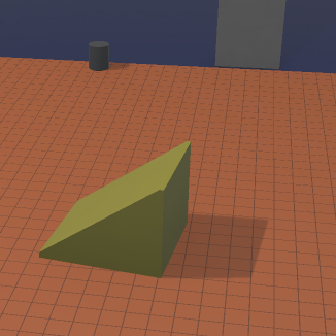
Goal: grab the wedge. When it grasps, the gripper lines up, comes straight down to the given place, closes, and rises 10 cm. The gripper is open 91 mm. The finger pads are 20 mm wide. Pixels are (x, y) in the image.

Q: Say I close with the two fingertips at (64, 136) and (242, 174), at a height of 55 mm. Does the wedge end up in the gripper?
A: No
